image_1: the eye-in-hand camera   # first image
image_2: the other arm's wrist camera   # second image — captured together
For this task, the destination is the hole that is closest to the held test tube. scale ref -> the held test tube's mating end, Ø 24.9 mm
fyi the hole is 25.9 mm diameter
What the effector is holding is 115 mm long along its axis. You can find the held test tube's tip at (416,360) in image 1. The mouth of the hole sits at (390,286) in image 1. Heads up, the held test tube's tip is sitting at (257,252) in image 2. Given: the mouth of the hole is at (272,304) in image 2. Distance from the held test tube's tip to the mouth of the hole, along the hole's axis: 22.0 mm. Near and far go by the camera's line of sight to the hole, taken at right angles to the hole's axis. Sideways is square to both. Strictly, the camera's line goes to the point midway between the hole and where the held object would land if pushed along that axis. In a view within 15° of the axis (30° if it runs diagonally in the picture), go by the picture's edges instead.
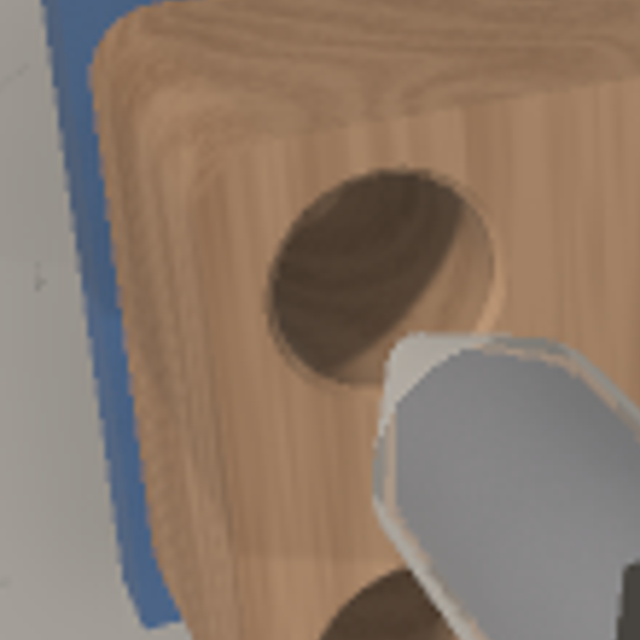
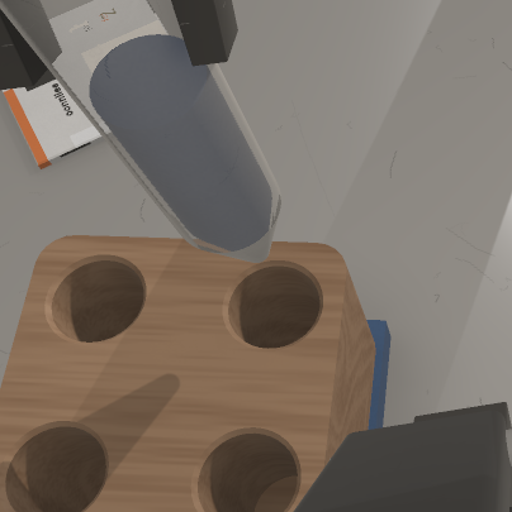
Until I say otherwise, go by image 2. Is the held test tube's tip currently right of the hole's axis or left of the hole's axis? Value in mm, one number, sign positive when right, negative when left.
3.5
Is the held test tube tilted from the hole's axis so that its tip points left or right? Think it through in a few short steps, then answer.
Tip at (257,252)
50 mm back along its center line: (178,128)
If it were straight, that would be at (185,125)
The difference has a component of 7.0 px left
At about 5.2 px/mm, that's 7.0 / 5.2 = 1.3 mm
Its rear end leans asin(1.3 / 50) = 1° that way, so its tip points right
So: Right
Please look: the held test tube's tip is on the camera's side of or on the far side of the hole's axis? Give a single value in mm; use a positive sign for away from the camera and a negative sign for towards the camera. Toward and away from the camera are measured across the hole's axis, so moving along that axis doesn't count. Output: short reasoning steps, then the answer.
Image 2: tip at (257,252), hole at (272,304)
Image 1: tip at (416,360), hole at (390,286)
Let g be the gap along the axis, d the offset away from image 2's camera, and s the offset to the right in image 2
s ≈ 3.5 mm
In image 2 it looks 13.4 mm out along the axis: 0.5 g + 0.87 d - 0.01 s = 13.4
In image 1 it looks -2.9 mm across the axis (right is positive): -1.0 d - 0.03 s = -2.9
Solving: g = 22.0 mm, d = 2.8 mm
So: 2.8
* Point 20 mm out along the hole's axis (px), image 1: (450,355)
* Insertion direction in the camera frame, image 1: [-0.47, -0.32, 0.83]
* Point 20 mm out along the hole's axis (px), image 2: (252,270)
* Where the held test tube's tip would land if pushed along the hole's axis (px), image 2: (279,290)
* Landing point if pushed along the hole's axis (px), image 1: (352,283)
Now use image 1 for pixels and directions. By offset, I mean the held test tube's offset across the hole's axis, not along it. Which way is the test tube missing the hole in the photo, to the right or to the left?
It's missing it to the left.
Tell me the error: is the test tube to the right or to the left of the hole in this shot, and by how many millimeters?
To the left, 4.3 millimeters
